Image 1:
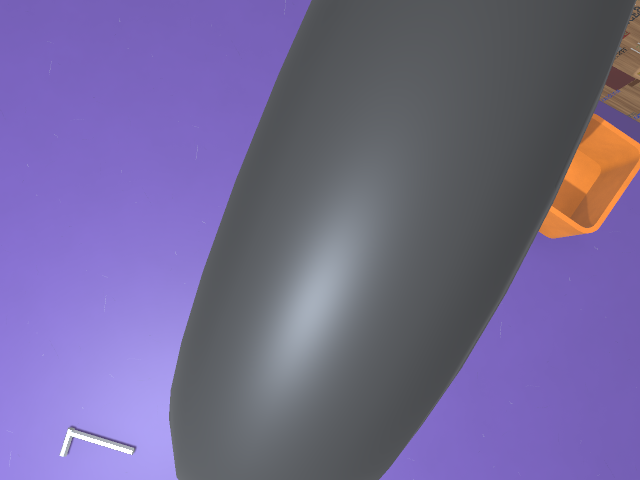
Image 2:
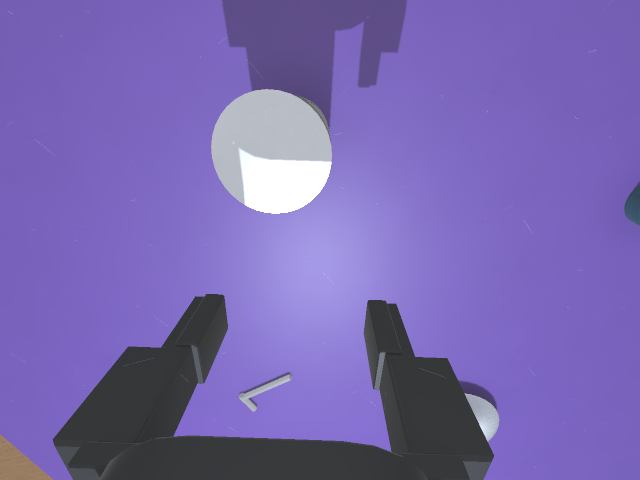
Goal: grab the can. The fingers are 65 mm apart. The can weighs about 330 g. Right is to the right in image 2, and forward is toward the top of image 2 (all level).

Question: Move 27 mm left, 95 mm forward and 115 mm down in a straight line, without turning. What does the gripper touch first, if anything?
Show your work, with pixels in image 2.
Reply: Path of the gripper's tip: [296, 314] to [266, 95]
Height above the table: 177 mm to 62 mm
After 73 mm, a finger hits the can at [215, 169].
Answer: The can
